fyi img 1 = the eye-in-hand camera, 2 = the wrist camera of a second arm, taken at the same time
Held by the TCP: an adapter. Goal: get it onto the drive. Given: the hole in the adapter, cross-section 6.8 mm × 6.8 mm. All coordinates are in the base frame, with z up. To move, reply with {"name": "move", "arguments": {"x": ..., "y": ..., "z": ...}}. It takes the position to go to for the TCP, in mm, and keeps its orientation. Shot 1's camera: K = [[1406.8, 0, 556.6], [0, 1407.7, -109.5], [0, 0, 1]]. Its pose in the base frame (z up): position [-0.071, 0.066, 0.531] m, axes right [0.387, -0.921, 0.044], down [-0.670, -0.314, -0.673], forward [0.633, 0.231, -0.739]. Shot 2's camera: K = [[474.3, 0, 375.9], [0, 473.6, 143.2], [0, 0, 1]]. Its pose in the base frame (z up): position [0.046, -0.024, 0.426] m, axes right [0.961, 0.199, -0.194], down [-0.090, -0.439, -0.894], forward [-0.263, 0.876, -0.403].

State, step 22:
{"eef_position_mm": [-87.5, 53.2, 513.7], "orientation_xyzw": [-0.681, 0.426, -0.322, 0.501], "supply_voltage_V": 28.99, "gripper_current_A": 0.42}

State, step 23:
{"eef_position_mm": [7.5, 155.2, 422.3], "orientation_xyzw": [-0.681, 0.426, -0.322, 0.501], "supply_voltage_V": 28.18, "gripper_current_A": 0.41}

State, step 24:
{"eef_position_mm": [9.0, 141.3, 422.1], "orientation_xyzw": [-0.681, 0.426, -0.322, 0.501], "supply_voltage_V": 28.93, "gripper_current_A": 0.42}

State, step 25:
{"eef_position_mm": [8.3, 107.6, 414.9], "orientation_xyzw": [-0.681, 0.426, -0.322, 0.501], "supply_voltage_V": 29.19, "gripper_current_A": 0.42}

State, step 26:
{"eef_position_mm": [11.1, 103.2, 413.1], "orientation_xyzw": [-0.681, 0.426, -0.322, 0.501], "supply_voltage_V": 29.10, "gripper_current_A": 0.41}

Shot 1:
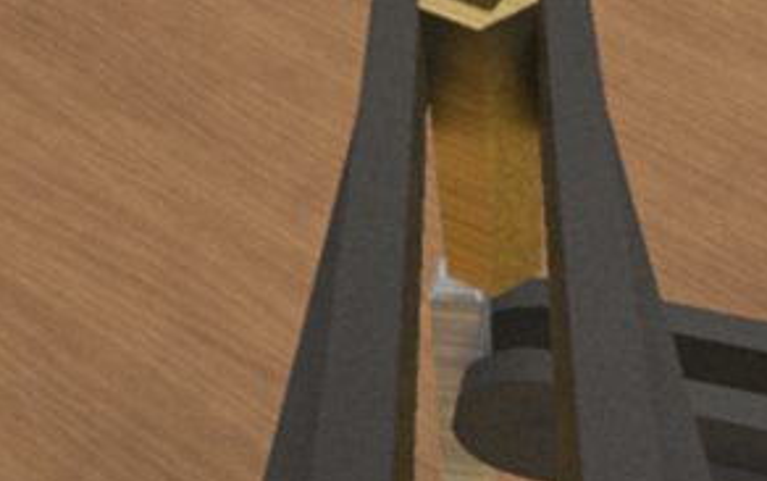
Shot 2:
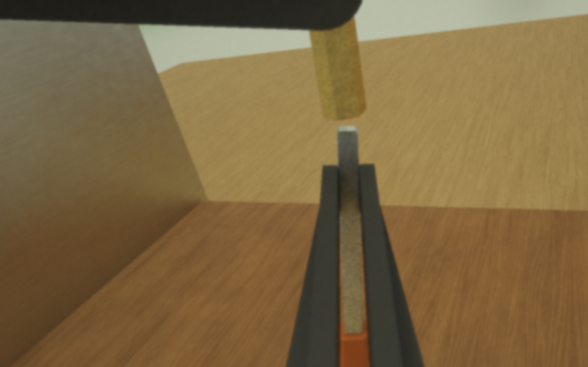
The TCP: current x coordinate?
11.1 mm
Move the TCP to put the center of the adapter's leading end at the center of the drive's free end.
{"name": "move", "arguments": {"x": 9.3, "y": 107.0, "z": 406.9}}
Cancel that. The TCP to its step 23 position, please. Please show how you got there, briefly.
Now at [11.1, 103.2, 413.1]
Move by [-3.6, 52.0, 9.2]
x: 11.1 - 3.6 = 7.5
y: 103.2 + 52.0 = 155.2
z: 413.1 + 9.2 = 422.3
Answer: {"name": "move", "arguments": {"x": 7.5, "y": 155.2, "z": 422.3}}
